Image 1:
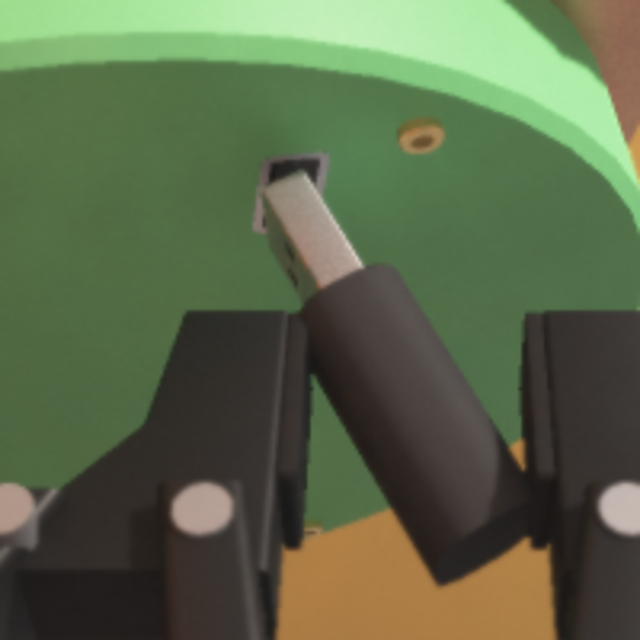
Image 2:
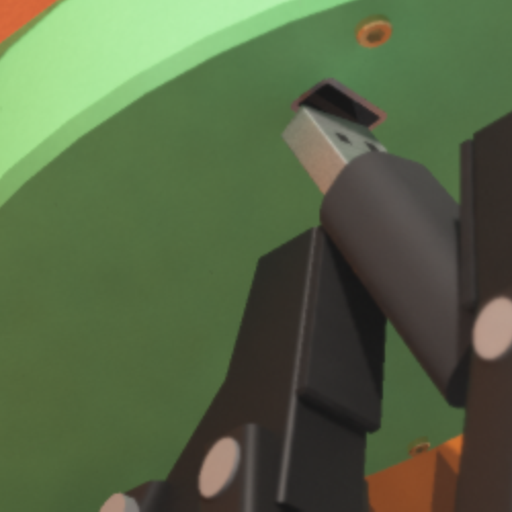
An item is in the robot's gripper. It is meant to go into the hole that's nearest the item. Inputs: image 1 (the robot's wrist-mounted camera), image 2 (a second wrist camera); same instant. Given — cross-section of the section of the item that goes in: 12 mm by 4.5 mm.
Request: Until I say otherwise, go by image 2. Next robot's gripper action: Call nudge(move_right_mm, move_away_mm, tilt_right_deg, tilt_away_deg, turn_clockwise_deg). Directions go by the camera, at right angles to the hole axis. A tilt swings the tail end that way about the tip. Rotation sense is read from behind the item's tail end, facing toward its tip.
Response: nudge(2.5, 2.1, -16, 9, 9)
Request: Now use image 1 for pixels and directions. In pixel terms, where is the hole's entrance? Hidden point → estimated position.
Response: [290, 193]
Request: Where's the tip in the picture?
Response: [284, 208]
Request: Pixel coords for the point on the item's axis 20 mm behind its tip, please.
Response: [388, 379]
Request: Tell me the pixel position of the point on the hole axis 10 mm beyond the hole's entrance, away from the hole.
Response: [307, 282]
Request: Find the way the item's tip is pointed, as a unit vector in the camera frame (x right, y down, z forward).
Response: [-0.50, -0.75, 0.43]
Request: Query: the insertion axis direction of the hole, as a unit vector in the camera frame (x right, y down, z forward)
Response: [-0.21, -0.83, 0.52]
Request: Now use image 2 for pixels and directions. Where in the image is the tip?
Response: [324, 130]
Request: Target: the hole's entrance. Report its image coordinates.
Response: [340, 111]
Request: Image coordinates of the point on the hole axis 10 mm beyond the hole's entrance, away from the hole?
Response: [361, 178]
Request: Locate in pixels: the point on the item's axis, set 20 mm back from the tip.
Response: [410, 240]
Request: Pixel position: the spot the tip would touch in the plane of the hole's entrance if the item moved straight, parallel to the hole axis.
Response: [318, 109]
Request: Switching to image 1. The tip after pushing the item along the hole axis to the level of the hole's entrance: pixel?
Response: [279, 178]
